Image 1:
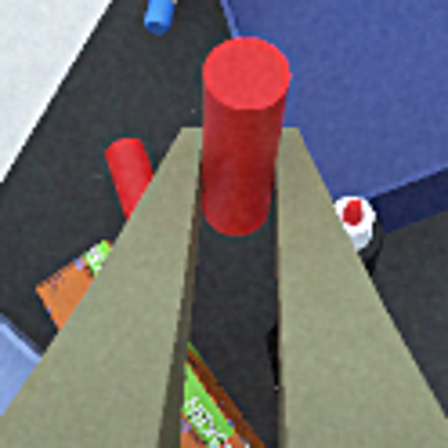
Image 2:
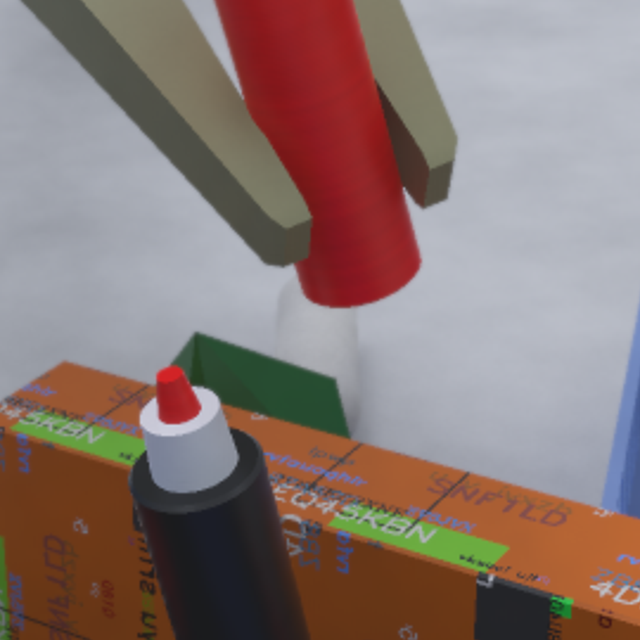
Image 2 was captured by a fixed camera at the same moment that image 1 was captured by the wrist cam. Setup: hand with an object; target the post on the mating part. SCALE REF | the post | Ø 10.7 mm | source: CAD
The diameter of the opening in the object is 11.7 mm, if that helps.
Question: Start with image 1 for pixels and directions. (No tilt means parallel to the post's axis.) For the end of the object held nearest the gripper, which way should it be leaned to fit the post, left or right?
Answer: left
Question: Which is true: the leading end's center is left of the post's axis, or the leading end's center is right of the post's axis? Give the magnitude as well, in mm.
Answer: 26 mm left
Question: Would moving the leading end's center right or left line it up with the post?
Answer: Right
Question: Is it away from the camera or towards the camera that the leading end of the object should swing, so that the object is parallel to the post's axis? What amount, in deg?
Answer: 3° towards
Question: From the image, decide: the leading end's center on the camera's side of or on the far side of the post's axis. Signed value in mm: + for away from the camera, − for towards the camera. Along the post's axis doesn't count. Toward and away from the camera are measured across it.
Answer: -4
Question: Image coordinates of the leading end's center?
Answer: x=235, y=205
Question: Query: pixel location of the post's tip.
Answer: x=354, y=203
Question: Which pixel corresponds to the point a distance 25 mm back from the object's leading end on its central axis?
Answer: x=240, y=151
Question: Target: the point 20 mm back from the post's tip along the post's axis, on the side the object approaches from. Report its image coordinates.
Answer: x=364, y=157
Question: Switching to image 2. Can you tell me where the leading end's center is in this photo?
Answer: x=361, y=275
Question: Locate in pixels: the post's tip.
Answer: x=169, y=374
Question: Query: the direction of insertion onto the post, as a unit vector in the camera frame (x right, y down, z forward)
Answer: [0.25, 0.79, 0.56]
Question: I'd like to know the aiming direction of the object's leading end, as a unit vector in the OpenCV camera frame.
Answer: [0.31, 0.80, 0.52]
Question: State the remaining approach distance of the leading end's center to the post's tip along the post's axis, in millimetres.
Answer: 1 mm
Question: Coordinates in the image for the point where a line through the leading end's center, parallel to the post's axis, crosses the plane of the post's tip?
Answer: x=363, y=283
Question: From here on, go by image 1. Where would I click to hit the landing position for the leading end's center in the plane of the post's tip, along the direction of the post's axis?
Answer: x=235, y=208
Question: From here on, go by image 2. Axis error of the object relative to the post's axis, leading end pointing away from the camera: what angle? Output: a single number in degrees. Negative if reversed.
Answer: -2
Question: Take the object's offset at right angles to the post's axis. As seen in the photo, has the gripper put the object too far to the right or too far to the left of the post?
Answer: It has put it too far to the right.
